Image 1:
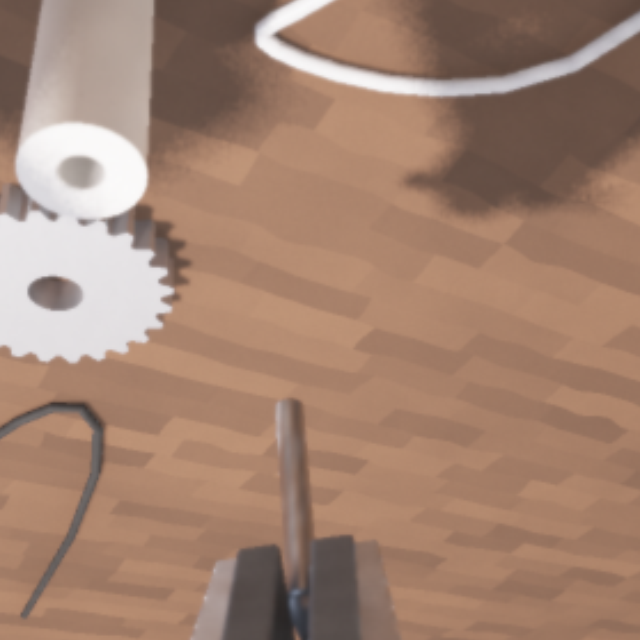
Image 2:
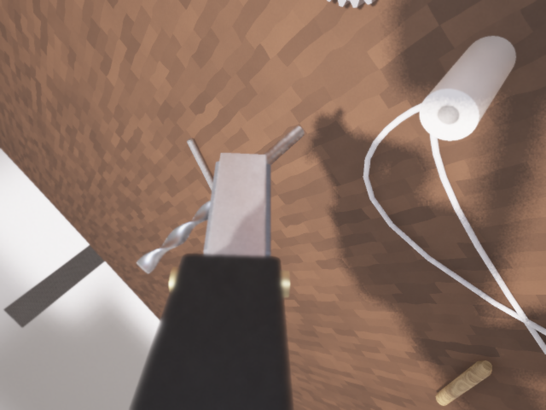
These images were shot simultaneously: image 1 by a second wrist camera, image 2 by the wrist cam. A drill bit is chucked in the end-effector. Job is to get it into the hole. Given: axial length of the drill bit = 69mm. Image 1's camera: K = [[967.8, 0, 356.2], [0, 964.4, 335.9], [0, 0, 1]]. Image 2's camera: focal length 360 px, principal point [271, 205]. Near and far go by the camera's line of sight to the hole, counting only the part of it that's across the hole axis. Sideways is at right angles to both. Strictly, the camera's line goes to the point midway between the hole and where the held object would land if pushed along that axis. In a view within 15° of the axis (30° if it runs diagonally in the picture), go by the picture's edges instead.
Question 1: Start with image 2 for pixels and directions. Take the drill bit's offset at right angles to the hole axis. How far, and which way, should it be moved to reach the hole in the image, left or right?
30 mm right

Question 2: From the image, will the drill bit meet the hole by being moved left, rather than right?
No

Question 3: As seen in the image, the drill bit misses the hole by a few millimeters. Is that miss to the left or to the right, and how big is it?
To the left, 30 mm

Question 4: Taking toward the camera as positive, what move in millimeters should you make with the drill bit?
33 mm

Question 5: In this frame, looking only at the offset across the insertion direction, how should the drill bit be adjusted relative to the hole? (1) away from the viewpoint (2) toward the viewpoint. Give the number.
2

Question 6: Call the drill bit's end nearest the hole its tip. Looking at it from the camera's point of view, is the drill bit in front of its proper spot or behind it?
behind
